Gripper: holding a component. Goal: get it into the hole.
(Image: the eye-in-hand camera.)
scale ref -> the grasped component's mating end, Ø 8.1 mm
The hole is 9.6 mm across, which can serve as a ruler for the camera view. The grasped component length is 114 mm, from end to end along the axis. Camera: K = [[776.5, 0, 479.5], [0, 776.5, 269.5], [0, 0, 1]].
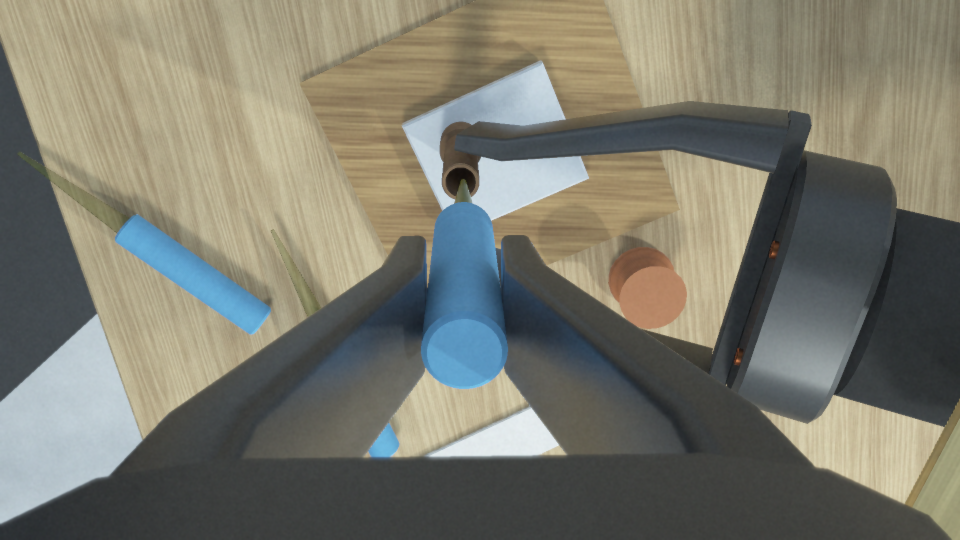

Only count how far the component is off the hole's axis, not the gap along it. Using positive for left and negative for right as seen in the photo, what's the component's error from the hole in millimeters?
-0.8 mm

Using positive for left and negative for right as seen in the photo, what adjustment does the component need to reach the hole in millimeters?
+0.8 mm

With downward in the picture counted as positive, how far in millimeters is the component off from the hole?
-2.4 mm
